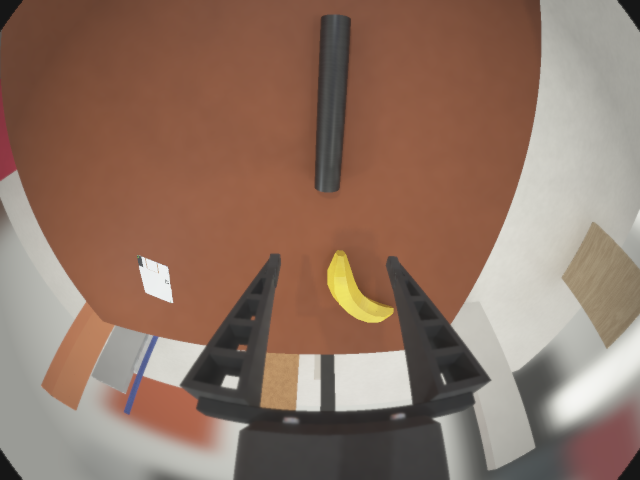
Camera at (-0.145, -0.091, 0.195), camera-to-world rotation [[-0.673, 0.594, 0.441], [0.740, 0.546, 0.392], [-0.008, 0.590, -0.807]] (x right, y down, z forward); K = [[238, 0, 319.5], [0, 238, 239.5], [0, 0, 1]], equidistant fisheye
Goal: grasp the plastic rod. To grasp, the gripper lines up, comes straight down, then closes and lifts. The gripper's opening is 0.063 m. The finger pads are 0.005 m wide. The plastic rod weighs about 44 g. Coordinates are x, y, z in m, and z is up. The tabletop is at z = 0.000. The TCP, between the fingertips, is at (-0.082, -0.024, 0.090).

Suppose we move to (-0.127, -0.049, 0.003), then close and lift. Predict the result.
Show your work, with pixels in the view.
Open fingertips: (306, 139) and (384, 143)
Their height above the table: 0.003 m
Way in: clear.
The fingers overlap it by 0.018 m from their tips.
Width at the pads: 0.021 m
Once gripped, the pads press on it about 5° from head-on.
Weight: about 44 g
Center of mass: (331, 104), 0.029 m horizontally from the middle of where it's gripped
The pads can hold that.
Answer: It's held firmly, and lifts cleanly.

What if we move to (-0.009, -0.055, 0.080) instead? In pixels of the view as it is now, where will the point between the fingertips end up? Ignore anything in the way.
(233, 283)

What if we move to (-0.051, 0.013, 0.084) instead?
(340, 302)

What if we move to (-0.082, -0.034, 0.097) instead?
(322, 258)

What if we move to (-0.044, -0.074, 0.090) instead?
(230, 252)
